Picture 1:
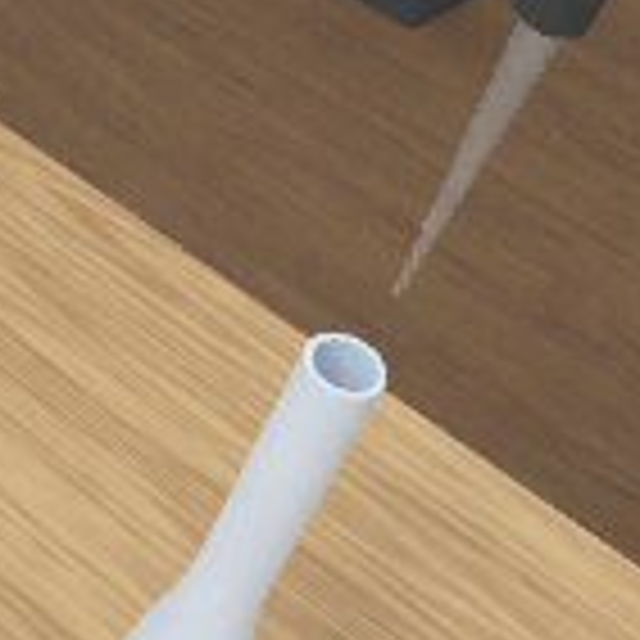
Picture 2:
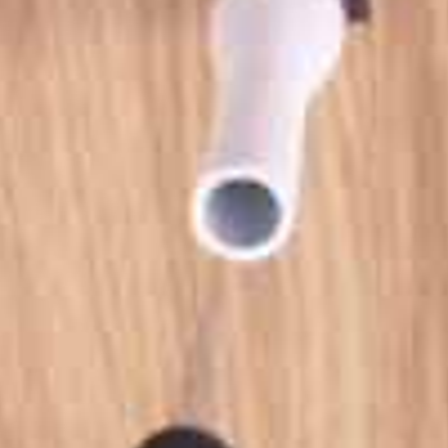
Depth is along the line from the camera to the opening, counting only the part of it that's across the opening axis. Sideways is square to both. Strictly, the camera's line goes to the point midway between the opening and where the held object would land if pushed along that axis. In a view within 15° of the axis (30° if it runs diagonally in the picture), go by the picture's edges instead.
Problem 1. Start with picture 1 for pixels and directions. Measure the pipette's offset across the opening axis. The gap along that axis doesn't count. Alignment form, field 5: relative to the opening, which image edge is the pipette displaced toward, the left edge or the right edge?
Right edge

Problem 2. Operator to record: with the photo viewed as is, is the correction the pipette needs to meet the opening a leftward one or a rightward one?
Leftward

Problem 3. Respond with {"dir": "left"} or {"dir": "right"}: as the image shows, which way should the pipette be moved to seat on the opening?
{"dir": "left"}
